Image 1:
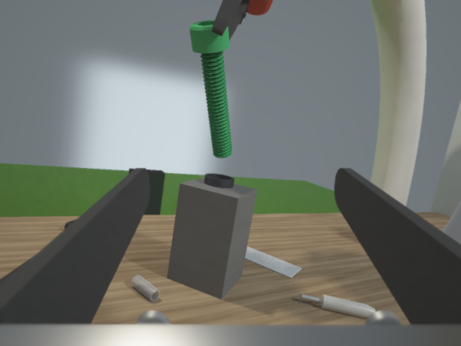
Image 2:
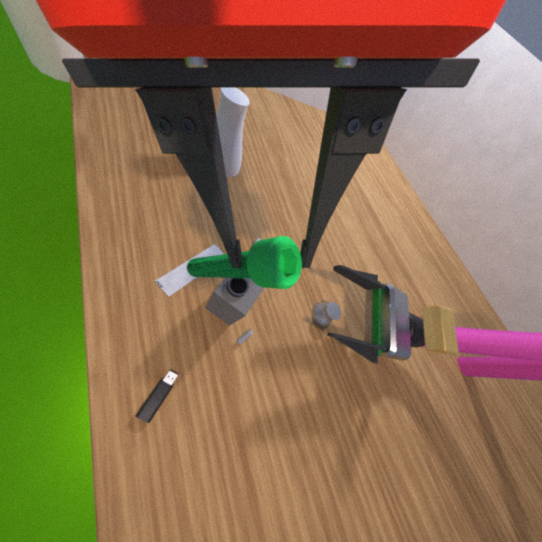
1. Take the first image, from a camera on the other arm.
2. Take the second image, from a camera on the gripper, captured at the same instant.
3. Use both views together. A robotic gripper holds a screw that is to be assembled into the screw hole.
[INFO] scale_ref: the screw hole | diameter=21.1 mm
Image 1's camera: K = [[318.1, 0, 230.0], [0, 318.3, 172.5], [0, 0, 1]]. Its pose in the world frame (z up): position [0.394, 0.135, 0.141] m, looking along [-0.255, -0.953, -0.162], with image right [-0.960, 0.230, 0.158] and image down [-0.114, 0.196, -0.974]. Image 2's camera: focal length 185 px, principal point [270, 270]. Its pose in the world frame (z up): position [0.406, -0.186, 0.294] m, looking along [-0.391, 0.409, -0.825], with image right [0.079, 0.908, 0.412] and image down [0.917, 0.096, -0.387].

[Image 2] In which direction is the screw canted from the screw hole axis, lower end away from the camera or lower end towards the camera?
Away

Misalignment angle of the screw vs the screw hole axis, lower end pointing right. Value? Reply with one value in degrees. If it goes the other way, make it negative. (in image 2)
-27

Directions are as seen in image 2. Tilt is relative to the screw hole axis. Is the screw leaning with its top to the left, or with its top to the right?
Top to the right

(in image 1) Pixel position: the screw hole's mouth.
[219, 176]

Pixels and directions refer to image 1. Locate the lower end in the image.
[222, 153]

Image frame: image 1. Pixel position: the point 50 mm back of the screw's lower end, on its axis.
[217, 107]

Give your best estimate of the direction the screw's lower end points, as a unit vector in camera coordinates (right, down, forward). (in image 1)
[0.08, 0.81, 0.58]

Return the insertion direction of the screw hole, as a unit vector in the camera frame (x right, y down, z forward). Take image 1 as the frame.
[-0.16, 0.97, 0.16]

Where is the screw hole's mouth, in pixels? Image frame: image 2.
[238, 285]

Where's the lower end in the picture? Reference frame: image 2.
[195, 267]

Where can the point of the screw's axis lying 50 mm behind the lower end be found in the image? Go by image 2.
[221, 266]

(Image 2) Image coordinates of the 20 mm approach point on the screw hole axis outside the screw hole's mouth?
[243, 279]

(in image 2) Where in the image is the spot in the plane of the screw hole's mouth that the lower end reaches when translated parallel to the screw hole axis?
[194, 273]

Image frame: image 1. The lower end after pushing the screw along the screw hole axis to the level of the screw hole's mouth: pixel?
[220, 167]

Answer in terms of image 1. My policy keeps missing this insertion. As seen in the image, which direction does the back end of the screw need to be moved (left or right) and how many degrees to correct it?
Right, 13 degrees

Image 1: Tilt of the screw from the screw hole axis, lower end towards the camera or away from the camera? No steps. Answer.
Away
